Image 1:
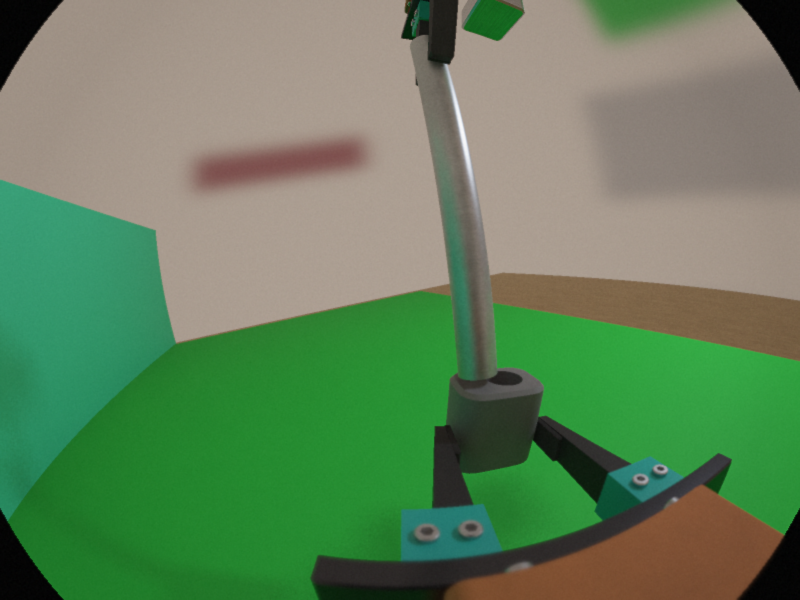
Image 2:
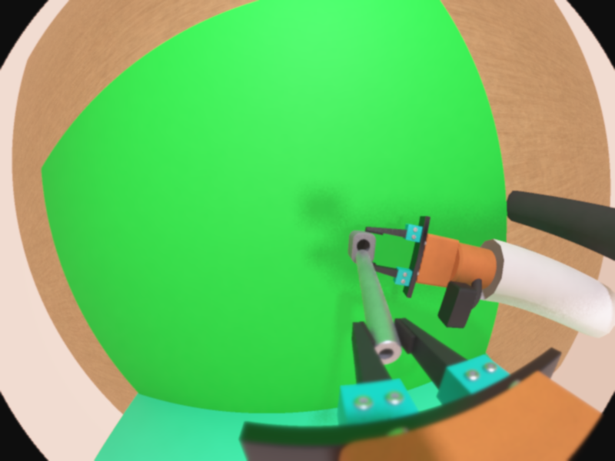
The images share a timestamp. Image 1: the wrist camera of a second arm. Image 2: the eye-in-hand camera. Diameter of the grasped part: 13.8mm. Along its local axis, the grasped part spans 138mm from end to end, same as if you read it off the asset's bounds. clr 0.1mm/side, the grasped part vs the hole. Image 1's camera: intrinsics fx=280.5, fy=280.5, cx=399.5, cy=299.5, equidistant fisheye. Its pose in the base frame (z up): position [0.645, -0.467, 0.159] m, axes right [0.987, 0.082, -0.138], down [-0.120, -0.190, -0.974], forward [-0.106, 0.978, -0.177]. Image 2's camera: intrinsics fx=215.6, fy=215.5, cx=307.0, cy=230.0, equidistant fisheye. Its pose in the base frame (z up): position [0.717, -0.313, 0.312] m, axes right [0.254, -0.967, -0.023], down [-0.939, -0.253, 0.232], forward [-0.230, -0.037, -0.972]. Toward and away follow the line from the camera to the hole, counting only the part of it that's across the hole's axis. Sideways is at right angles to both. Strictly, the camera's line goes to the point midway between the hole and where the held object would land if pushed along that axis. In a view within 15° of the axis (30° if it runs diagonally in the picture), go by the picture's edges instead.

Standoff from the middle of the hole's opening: 2.3 mm
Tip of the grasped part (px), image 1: (477,373)
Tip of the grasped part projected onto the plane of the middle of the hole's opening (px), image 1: (477,379)
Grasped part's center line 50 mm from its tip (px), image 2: (367,275)
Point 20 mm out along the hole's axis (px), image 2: (367,249)

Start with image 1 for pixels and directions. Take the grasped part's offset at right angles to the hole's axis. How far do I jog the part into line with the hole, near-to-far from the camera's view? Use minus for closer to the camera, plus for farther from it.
+3.8 mm

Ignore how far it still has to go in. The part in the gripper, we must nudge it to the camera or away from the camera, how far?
Away from the camera, 3.8 mm.
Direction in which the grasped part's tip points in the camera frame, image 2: [0.16, -0.18, 0.97]
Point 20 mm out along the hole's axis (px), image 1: (509,322)

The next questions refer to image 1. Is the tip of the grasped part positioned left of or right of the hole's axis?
Left

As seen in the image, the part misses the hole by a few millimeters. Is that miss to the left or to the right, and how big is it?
To the left, 9.4 mm
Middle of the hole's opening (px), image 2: (363,246)

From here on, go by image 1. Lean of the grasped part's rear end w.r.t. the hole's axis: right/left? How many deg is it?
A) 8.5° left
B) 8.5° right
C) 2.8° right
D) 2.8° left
A

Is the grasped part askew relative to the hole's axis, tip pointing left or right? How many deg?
Right, 8.5°
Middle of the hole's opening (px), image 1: (503,377)
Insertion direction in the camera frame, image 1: [-0.01, 0.99, 0.12]
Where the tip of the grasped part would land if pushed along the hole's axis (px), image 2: (361,255)
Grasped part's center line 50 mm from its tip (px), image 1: (462,226)

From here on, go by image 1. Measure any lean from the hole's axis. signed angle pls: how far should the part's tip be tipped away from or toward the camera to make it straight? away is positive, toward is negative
+2.0°
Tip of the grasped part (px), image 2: (362,256)
